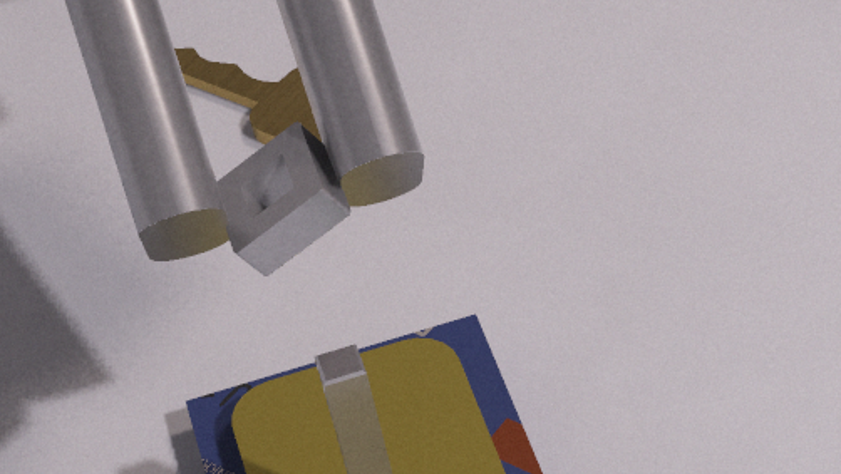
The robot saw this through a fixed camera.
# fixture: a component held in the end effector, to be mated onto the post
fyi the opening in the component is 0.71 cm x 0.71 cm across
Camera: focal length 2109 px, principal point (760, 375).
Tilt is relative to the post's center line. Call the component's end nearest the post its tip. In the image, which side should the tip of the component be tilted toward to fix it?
Left
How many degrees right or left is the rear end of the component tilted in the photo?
28° left.
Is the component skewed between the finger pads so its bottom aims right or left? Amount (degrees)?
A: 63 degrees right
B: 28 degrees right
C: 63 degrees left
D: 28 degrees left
B
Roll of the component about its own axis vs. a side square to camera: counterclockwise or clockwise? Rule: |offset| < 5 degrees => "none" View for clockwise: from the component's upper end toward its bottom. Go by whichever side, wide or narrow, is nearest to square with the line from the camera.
Clockwise
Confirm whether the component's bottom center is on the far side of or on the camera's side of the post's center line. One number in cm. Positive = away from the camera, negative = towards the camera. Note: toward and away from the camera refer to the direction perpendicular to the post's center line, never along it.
0.1
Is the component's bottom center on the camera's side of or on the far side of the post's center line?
Far side
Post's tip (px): (339, 362)
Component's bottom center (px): (297, 211)
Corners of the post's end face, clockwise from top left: (317, 355), (353, 344), (362, 370), (326, 381)
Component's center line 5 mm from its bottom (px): (273, 191)
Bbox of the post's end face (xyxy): [317, 344, 362, 381]
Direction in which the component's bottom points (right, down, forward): [0.47, 0.47, 0.75]
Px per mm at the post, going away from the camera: 5.1
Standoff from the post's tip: 3.0 cm
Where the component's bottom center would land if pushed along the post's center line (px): (337, 359)
